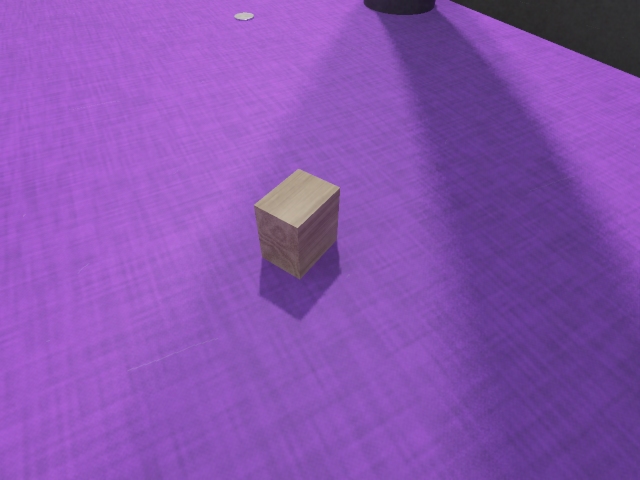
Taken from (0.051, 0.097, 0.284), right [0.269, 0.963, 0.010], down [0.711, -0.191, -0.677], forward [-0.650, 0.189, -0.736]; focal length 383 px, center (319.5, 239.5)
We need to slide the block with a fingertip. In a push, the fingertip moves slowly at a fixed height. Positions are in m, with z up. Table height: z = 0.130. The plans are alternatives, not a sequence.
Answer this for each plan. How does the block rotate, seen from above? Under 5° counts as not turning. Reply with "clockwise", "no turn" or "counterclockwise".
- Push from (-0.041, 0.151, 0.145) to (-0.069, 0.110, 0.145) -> clockwise
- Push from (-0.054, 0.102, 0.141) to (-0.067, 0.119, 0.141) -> counterclockwise
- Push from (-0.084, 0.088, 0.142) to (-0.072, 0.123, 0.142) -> counterclockwise
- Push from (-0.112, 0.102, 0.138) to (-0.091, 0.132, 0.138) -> clockwise
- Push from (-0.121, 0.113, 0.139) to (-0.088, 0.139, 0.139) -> clockwise
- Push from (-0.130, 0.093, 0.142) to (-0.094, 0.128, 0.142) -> clockwise
